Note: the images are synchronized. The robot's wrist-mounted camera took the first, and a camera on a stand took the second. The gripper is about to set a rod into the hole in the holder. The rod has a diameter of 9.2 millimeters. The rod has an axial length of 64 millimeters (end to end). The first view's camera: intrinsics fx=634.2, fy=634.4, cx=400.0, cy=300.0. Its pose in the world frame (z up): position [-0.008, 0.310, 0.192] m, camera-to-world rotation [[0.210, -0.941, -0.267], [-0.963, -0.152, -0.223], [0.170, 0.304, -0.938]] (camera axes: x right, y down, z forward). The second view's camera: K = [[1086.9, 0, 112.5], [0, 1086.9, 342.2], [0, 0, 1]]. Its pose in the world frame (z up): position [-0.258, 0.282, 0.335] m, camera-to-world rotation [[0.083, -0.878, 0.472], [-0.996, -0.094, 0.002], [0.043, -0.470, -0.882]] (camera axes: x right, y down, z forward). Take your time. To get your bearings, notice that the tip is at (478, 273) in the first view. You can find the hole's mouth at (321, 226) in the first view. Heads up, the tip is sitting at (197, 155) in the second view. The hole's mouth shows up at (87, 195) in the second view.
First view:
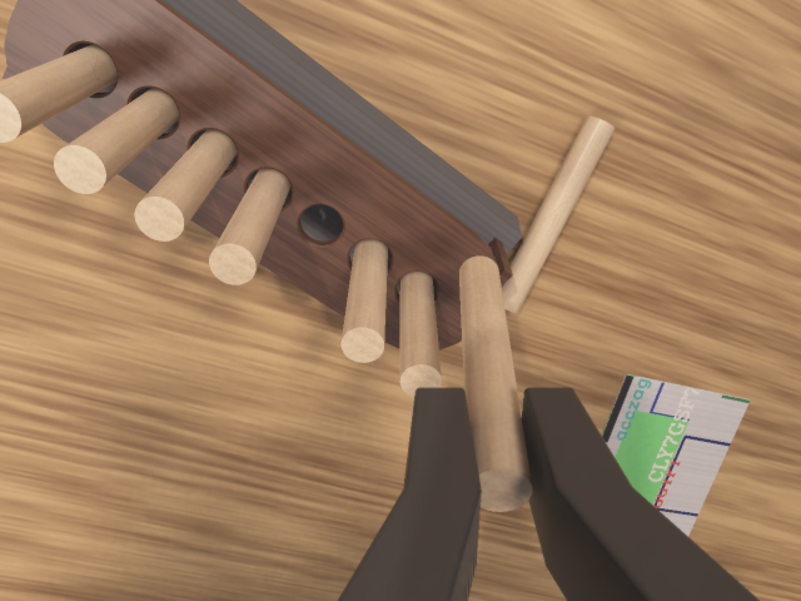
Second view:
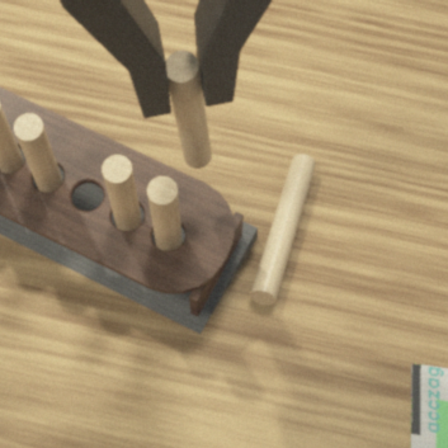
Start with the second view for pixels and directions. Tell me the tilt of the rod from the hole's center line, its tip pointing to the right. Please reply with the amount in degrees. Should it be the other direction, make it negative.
3.2
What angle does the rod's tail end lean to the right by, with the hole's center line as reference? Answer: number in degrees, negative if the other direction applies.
-3.2
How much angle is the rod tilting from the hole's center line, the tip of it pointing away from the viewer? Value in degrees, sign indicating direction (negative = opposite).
1.5
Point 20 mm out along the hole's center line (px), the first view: (311, 261)
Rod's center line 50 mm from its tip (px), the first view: (494, 425)
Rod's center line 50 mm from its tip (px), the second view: (185, 88)
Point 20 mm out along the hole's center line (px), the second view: (80, 172)
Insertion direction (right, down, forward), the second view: [0.09, 0.24, 0.97]
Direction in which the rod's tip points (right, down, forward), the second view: [0.14, 0.21, 0.97]
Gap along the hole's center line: 21.5 mm
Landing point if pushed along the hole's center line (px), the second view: (199, 180)
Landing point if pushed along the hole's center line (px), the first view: (470, 234)
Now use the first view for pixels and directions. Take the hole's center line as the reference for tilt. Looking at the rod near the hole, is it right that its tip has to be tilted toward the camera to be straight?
No
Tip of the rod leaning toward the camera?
Yes
